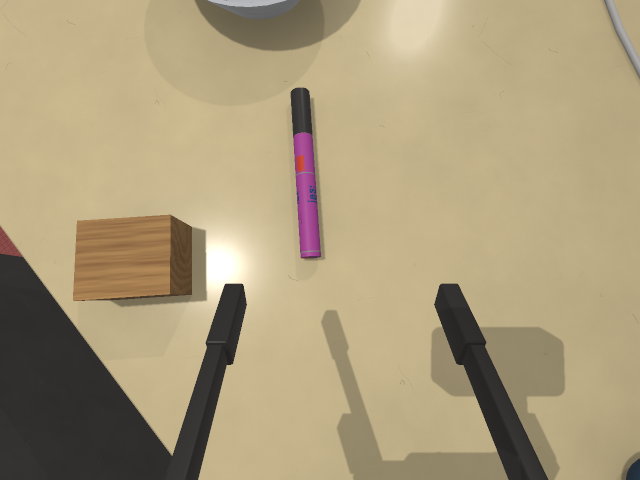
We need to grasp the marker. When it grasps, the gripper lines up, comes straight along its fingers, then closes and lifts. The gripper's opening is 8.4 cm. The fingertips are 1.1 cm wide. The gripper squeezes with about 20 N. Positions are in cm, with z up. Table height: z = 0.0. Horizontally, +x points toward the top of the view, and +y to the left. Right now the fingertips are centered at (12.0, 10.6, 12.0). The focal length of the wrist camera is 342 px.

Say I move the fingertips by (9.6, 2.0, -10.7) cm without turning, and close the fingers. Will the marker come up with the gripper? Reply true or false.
true

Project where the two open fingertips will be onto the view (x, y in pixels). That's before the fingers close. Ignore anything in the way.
(252, 173) and (358, 173)

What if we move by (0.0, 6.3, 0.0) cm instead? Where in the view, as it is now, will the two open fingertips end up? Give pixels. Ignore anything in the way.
(101, 294) and (293, 294)

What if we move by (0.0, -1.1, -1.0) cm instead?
(273, 294) and (452, 294)

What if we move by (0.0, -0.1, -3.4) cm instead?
(260, 295) and (416, 295)

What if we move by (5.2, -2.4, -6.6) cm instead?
(306, 215) and (434, 216)

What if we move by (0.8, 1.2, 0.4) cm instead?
(216, 274) and (411, 274)

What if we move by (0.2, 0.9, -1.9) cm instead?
(236, 290) and (405, 290)

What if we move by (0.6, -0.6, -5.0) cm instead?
(273, 285) and (416, 285)
